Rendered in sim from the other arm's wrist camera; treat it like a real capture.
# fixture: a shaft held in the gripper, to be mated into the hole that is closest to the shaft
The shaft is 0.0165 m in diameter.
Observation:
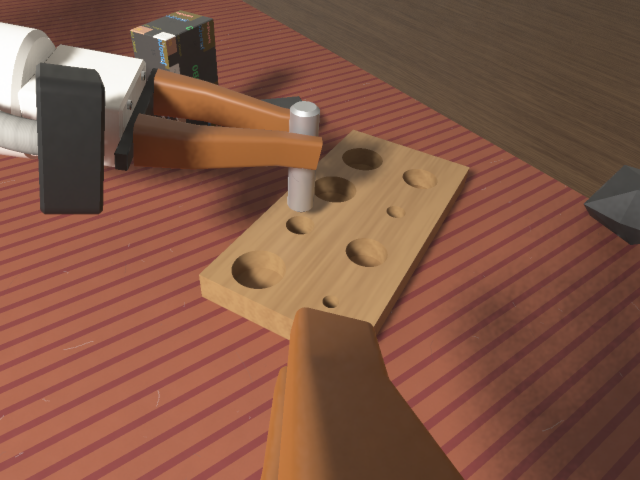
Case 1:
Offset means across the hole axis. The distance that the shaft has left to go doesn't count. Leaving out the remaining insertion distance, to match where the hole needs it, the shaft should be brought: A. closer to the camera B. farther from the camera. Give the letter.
A
